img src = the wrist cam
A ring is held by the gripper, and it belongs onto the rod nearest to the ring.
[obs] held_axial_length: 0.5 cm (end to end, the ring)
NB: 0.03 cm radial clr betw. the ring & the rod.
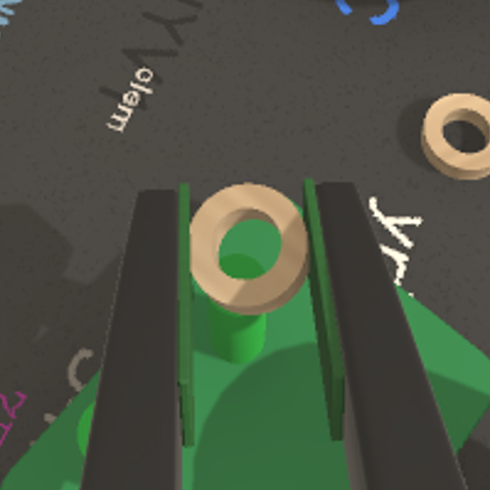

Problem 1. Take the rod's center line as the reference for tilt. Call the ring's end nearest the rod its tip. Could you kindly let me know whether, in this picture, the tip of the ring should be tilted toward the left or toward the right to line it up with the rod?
The tip should be tilted toward the left.
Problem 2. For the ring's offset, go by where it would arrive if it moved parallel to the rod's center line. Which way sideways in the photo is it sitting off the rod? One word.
right
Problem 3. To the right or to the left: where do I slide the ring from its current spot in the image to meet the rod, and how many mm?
To the left, 2.1 mm
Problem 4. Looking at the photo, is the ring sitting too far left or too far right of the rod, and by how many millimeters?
Too far right, 2.1 mm
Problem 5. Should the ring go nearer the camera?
Yes
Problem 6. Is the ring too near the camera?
No
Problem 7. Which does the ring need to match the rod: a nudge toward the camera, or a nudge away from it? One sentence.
It needs a nudge toward the camera.
